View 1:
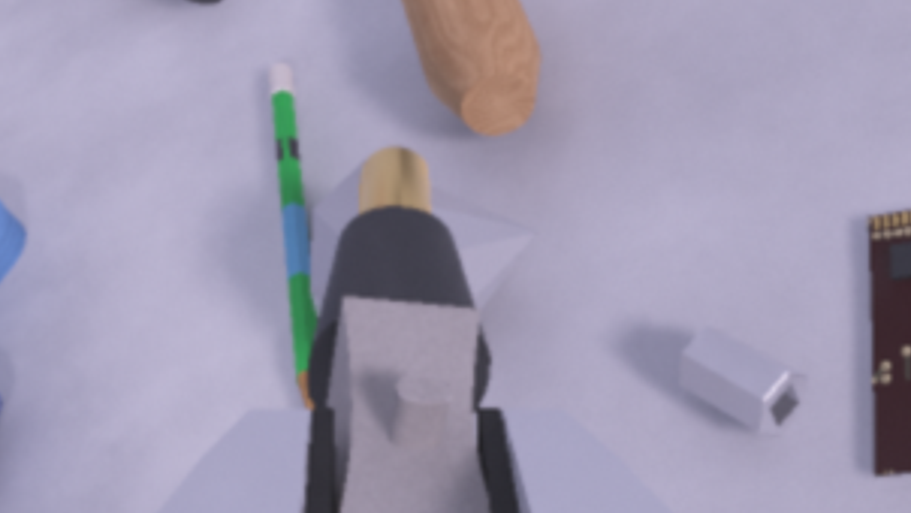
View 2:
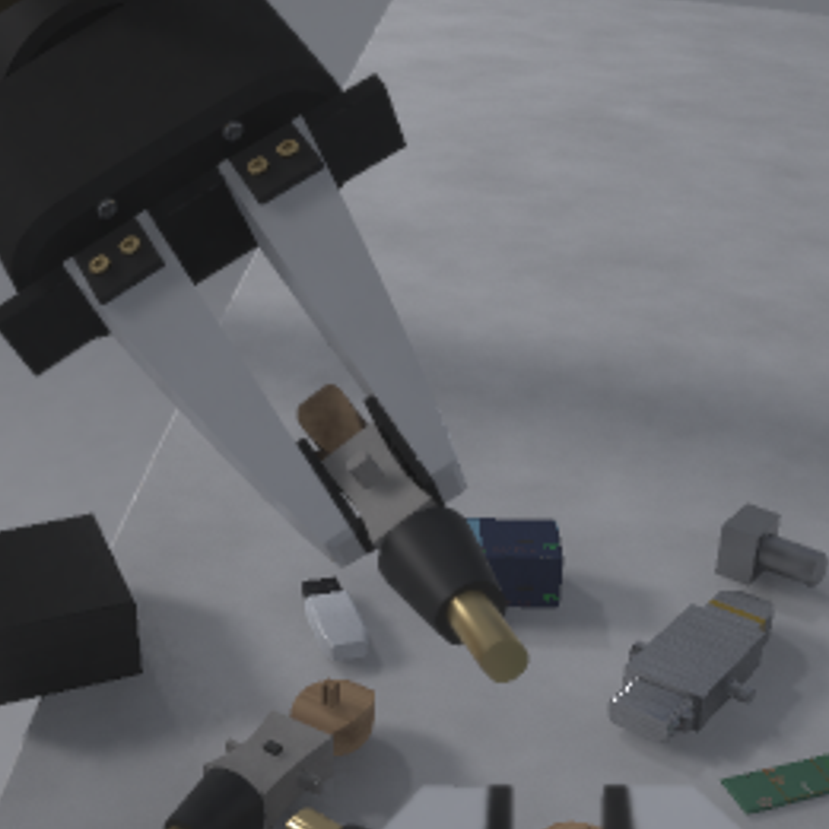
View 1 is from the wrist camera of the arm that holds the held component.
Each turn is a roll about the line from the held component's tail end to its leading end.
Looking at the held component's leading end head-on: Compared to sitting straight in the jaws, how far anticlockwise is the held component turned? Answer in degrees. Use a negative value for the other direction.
7
